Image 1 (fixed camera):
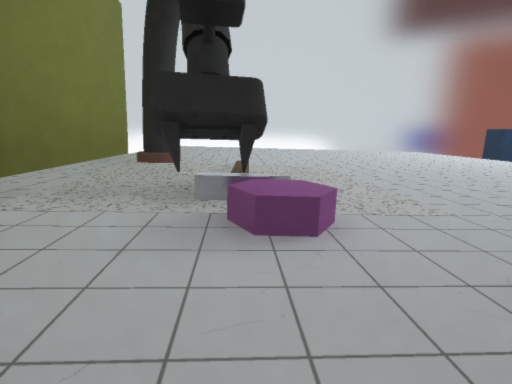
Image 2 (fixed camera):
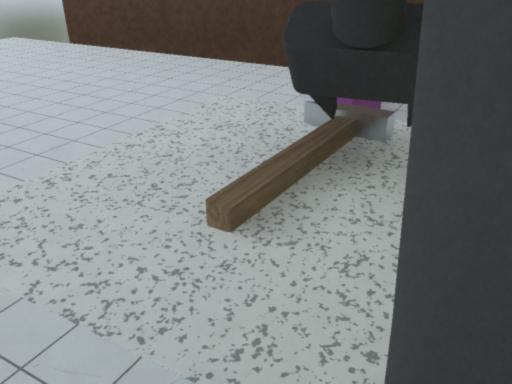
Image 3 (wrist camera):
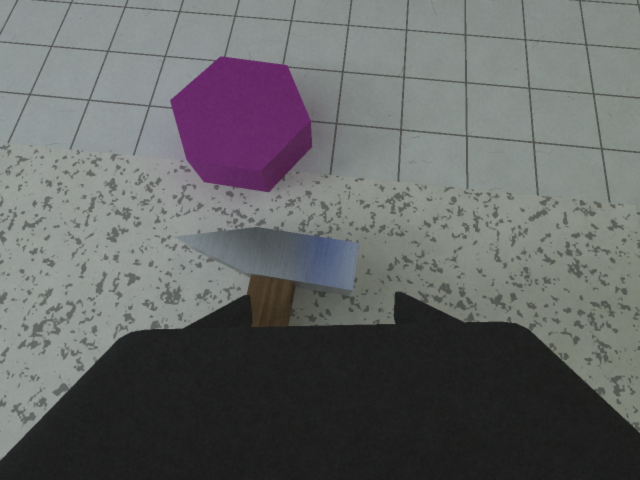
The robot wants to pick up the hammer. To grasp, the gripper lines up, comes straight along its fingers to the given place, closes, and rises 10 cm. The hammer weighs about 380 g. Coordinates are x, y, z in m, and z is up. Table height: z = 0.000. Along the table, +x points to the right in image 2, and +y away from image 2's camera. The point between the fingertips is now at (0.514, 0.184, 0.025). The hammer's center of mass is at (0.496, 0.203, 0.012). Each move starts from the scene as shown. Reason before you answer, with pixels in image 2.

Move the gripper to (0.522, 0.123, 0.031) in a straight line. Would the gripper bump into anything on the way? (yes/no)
Path of the gripper's tip: (370, 117) to (397, 133)
Height above the table: 0.025 m to 0.031 m
Nothing is in the way.
Answer: no

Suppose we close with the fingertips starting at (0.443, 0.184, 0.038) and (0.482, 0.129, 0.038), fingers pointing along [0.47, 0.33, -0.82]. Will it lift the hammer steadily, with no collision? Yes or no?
Open fingertips: (295, 105) and (347, 124)
Their height above the table: 0.038 m
Way in: clear.
Between the pads: nothing. They close 0.019 m short of it.
Answer: No

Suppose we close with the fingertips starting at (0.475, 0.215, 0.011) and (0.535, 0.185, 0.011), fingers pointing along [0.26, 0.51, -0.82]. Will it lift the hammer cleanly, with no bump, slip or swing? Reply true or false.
Open fingertips: (324, 122) and (391, 131)
Their height above the table: 0.011 m
Way in: clear.
The fingers overlap it by 0.014 m from their tips.
Width at the pads: 0.055 m
Once gripped, the pads press on it about 10° from head-on.
Weight: about 380 g
Center of mass: (347, 124)
The pads can hold that.
Answer: true

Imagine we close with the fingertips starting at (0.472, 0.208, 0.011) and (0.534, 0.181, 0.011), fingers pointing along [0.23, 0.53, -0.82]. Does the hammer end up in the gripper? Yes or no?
Open fingertips: (322, 123) and (391, 132)
Their height above the table: 0.011 m
Way in: clear.
The fingers overlap it by 0.013 m from their tips.
Width at the pads: 0.055 m
Once gripped, the pads press on it about 10° from head-on.
Weight: about 380 g
Center of mass: (347, 124)
The pads can hold that.
Answer: Yes

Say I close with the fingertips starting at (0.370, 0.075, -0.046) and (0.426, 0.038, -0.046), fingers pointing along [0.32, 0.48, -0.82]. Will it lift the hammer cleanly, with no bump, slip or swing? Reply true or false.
Open fingertips: (210, 248) and (283, 276)
Their height above the table: -0.046 m
Way in: a finger hits the table at (170, 220).
Answer: false

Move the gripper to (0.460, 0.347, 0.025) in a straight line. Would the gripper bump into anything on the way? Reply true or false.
Path of the gripper's tip: (370, 117) to (299, 77)
Height above the table: 0.025 m to 0.025 m
After 0.027 m, a finger hits the hammer at (391, 114).
Answer: true
